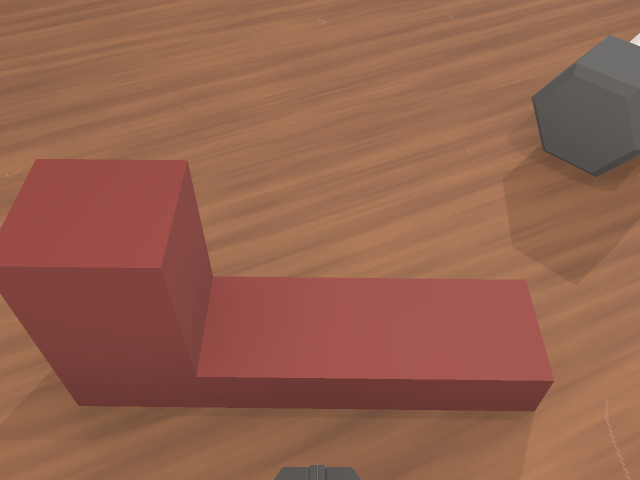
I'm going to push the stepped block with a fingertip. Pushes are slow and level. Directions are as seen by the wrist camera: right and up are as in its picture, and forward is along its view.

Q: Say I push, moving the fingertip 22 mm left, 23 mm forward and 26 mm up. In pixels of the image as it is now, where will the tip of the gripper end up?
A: (238, 354)

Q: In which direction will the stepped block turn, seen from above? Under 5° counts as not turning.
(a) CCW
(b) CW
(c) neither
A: c

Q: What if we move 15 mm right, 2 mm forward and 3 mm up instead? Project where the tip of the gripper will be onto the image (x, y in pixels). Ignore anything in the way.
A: (378, 465)
